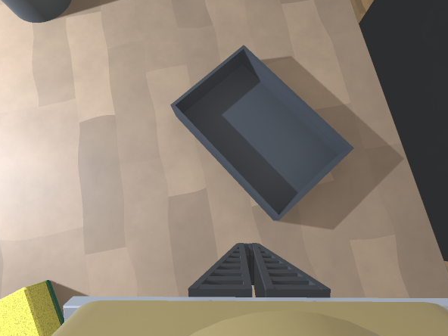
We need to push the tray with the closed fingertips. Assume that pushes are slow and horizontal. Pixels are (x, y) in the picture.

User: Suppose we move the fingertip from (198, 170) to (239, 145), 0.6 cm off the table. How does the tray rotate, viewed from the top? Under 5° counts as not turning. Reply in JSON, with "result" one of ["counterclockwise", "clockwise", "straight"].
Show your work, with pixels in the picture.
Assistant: In the picture, it goes mostly right.
The center of mass is at (257, 133).
The push's line passes through the center of mass.
Pushing right, through the center of mass, slides it with almost no turn.
Answer: {"result": "straight"}
